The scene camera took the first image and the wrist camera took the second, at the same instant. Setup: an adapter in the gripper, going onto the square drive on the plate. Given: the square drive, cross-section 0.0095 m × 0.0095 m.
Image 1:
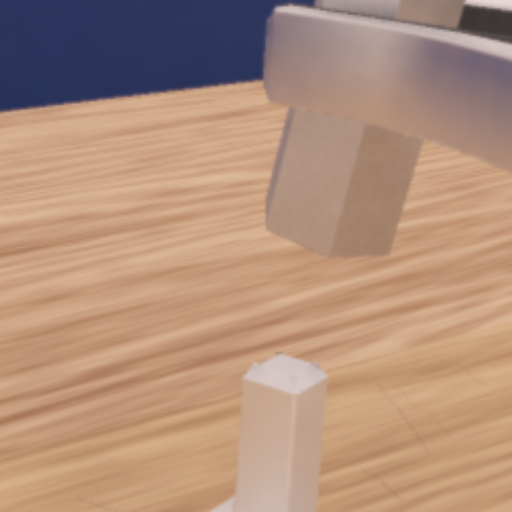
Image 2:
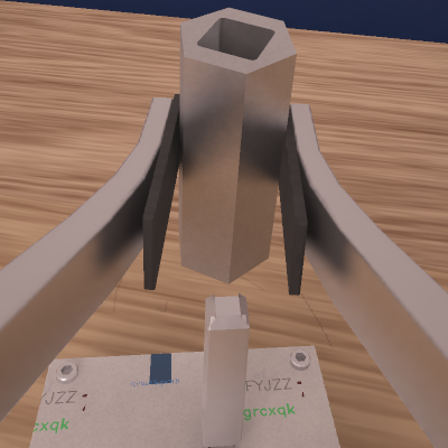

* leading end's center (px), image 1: (325, 229)
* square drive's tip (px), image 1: (286, 363)
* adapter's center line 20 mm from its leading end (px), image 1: (362, 94)
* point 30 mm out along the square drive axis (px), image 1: (301, 167)
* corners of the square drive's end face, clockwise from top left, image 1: (249, 364), (278, 349), (322, 363), (295, 378)
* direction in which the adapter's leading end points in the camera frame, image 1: [-0.19, 0.89, 0.42]
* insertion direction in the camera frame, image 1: [-0.03, 0.95, 0.31]
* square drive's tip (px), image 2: (227, 305)
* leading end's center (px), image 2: (222, 242)
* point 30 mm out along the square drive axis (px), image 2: (233, 194)
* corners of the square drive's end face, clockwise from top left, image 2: (209, 293), (242, 292), (246, 318), (211, 320)
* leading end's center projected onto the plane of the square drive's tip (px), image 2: (218, 327)
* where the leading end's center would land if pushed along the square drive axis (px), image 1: (312, 379)
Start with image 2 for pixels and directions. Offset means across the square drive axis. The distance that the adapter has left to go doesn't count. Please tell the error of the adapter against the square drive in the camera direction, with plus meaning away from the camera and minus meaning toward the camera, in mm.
-6.2 mm
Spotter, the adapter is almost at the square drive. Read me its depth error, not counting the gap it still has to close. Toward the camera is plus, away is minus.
+6.2 mm
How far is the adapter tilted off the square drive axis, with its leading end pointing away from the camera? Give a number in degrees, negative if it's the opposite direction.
+11
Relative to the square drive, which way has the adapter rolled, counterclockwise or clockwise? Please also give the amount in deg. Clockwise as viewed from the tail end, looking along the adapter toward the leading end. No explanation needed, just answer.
26 deg clockwise
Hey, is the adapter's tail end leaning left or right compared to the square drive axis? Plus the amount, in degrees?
1 deg right
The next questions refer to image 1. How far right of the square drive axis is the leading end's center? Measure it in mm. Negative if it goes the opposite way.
+4.0
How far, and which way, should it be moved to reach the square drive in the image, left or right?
4.0 mm left
